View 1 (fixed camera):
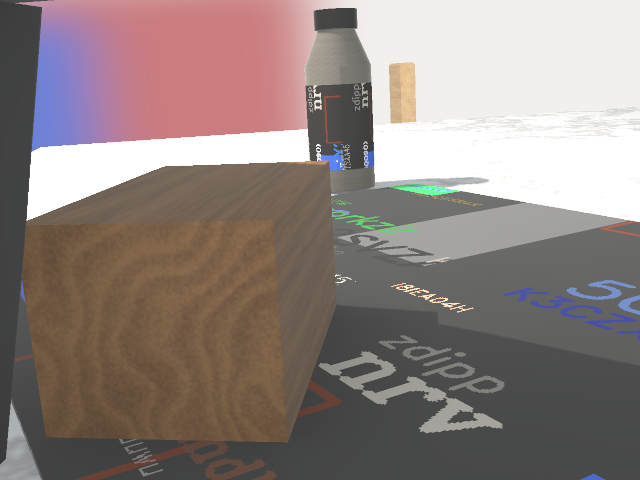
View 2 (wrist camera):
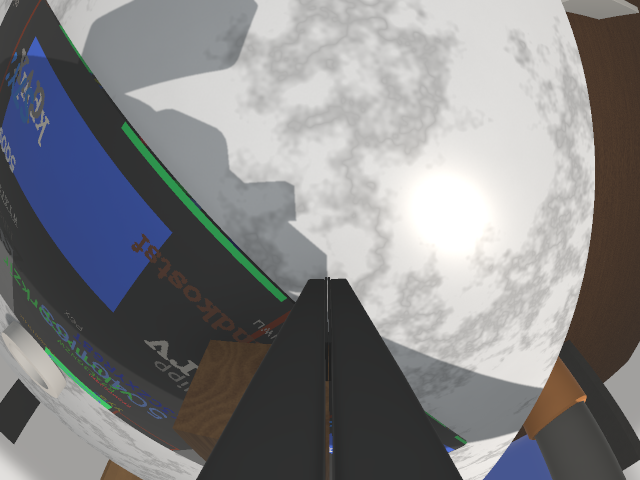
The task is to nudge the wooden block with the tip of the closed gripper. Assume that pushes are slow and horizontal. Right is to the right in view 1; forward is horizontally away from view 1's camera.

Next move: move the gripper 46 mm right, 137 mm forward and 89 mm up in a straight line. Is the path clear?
No
